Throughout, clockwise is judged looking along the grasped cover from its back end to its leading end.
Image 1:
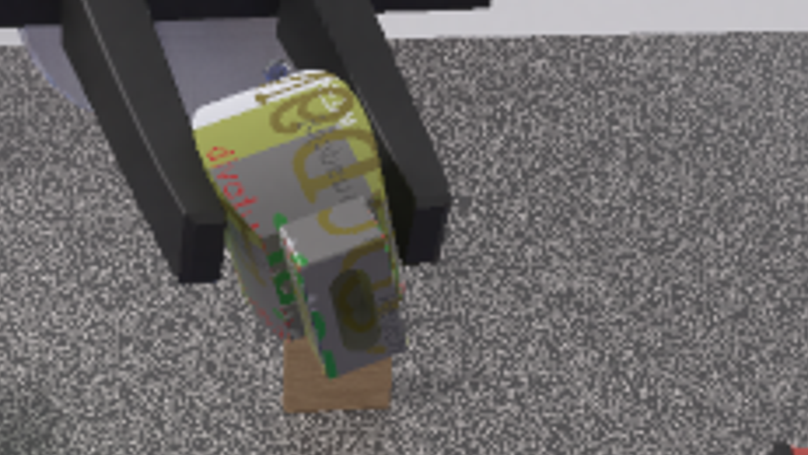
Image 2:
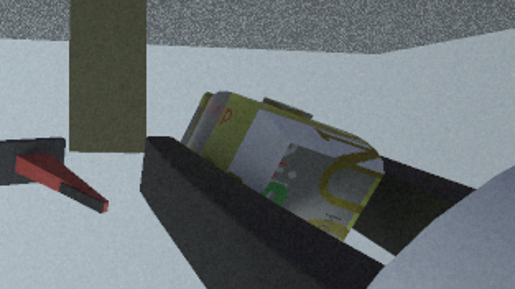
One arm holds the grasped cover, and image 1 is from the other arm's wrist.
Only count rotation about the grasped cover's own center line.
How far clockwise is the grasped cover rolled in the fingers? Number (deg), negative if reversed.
18
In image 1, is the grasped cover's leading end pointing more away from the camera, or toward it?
toward
